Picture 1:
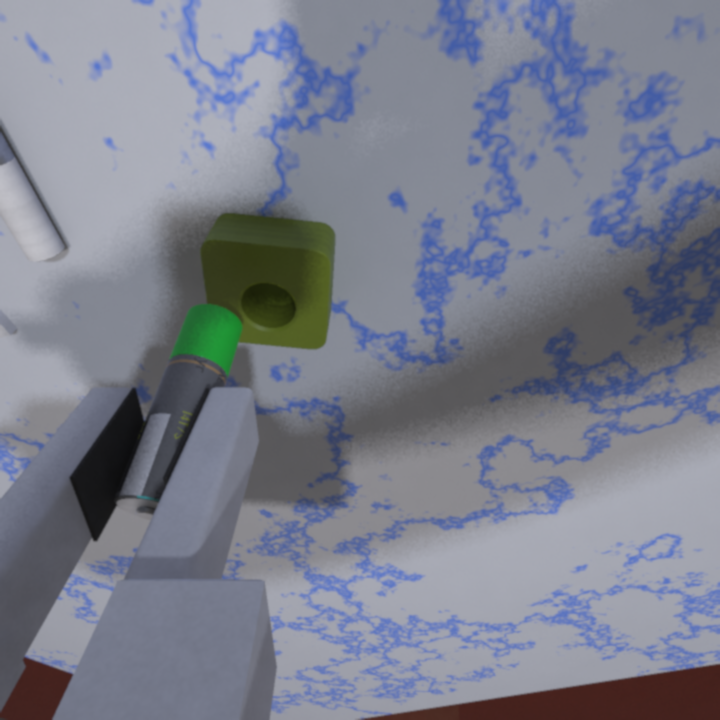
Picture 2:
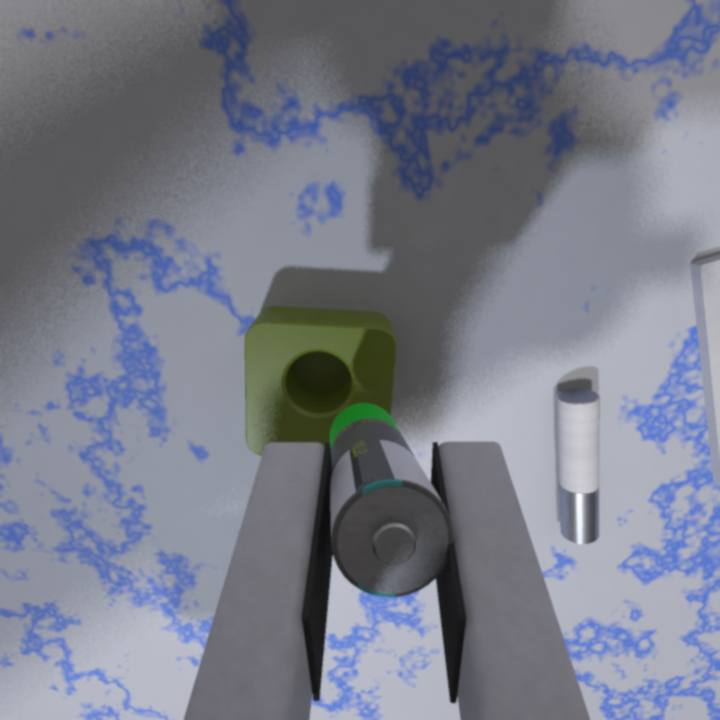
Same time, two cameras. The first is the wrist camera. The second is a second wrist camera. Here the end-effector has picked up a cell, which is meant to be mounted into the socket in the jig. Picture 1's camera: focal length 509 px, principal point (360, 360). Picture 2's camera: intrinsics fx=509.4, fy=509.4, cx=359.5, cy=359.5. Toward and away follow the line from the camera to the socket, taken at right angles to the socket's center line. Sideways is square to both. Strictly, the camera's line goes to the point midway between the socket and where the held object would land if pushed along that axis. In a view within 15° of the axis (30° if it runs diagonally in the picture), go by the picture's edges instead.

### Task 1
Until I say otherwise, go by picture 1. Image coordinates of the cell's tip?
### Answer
(215, 321)
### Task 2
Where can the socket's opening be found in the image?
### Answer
(267, 307)
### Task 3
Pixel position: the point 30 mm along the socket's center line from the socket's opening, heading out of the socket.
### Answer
(245, 379)
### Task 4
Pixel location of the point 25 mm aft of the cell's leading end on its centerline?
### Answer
(186, 404)
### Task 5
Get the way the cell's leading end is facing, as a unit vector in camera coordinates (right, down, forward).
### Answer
[0.10, -0.81, 0.58]
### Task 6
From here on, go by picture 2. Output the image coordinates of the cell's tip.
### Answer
(363, 435)
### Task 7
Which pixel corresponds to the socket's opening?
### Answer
(318, 384)
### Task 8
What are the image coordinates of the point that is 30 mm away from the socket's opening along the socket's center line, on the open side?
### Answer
(307, 444)
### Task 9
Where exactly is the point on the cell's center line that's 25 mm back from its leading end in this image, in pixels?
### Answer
(373, 472)
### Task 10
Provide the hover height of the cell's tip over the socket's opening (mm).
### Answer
15.2 mm
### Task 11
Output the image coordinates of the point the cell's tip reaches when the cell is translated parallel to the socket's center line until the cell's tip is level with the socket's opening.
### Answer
(362, 406)
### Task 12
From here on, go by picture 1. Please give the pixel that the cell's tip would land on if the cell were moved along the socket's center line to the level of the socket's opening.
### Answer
(229, 289)
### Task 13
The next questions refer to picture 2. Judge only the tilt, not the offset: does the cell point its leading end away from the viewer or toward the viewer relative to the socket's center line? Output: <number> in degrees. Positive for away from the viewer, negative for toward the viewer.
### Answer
+13
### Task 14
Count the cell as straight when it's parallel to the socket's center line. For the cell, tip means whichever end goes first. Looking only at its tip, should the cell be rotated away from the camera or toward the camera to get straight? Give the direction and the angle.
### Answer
Toward the camera, 13°
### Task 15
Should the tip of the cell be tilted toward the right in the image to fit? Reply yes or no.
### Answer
yes
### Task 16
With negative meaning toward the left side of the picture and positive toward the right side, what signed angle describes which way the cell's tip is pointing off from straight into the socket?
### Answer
-2°
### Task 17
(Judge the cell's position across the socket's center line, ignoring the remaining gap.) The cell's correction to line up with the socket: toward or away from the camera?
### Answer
Toward
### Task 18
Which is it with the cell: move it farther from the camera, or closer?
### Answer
Move it closer to the camera, 5.2 mm.
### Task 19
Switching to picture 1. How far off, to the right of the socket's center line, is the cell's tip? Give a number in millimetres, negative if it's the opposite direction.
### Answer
-11.8
